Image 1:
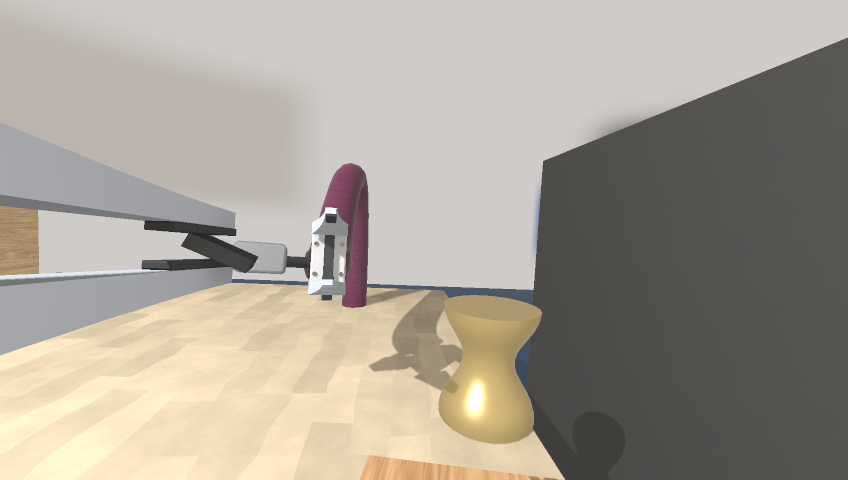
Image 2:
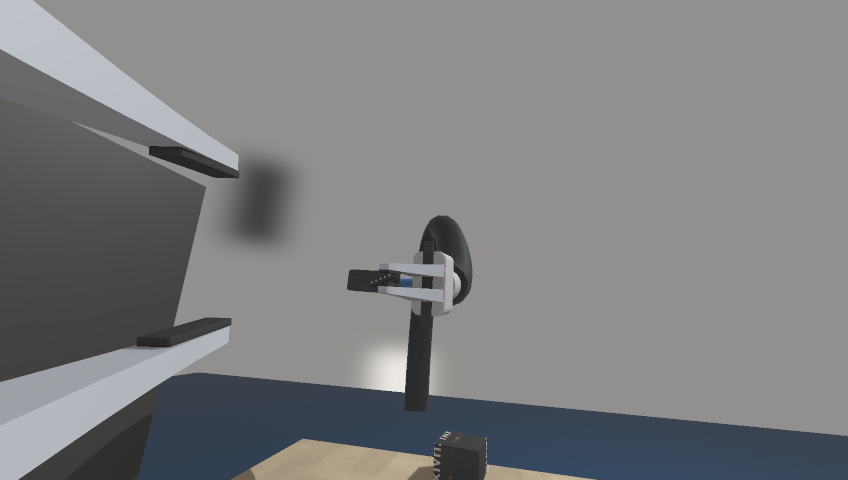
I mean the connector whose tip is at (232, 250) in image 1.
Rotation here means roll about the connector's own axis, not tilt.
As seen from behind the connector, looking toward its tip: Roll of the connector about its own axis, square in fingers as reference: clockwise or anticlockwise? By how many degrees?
clockwise, 25 deg
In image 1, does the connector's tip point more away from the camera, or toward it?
away
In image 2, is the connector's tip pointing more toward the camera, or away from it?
toward
